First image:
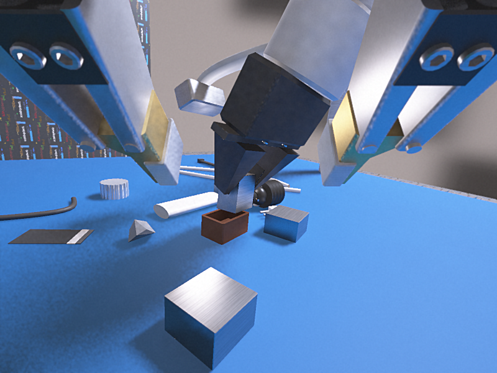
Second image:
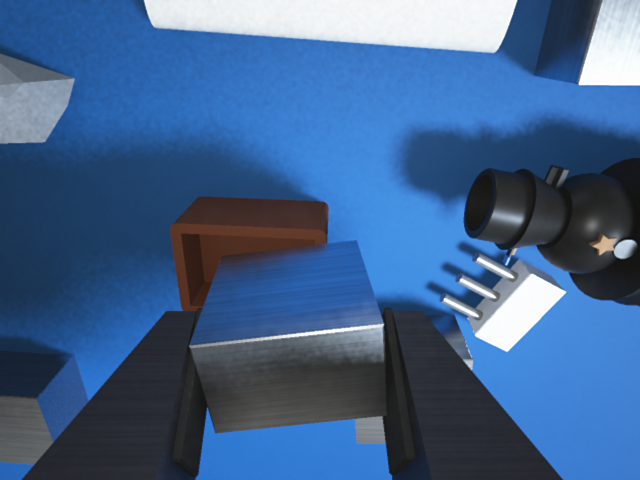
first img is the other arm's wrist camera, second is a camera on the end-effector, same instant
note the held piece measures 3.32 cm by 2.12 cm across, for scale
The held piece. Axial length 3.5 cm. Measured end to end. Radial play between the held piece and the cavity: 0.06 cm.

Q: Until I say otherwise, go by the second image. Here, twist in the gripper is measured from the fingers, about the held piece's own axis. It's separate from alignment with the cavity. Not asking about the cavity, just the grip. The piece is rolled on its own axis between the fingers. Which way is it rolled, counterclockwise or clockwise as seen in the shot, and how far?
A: Counterclockwise, 7.7°

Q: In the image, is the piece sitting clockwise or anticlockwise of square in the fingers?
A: anticlockwise

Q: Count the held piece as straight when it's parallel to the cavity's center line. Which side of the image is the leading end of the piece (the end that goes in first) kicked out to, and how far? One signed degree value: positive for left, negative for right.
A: 5.4°

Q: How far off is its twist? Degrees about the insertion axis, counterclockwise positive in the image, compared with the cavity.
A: +7.7

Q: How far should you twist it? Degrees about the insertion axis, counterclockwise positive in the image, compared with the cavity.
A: -7.7

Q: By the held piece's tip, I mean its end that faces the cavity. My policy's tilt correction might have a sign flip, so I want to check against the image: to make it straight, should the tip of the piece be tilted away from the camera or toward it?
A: The tip should be tilted toward the camera.

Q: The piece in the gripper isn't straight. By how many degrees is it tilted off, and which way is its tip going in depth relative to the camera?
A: 2.9°, tip away from the camera

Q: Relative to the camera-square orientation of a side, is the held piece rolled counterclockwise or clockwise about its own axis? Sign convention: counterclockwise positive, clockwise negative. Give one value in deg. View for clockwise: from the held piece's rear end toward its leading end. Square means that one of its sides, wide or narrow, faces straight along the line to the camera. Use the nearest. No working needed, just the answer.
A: 7.8

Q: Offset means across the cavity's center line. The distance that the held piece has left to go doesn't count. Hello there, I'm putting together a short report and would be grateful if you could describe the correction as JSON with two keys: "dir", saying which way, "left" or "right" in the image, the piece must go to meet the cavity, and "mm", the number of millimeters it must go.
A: {"dir": "left", "mm": 12}
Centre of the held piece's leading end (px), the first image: (234, 207)
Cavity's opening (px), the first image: (226, 213)
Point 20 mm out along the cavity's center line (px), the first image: (227, 193)
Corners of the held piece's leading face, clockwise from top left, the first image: (216, 208), (234, 203), (251, 207), (235, 213)
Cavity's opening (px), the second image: (249, 274)
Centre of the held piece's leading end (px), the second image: (294, 284)
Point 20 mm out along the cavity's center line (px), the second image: (230, 320)
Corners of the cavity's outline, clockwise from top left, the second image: (180, 233), (315, 239), (313, 313), (190, 305)
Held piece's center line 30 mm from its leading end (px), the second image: (294, 365)
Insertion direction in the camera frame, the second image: [0.08, -0.44, 0.90]
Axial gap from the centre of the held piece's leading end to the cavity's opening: 3 mm
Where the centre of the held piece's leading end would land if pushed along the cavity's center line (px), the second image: (295, 278)
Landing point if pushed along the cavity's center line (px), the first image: (234, 210)
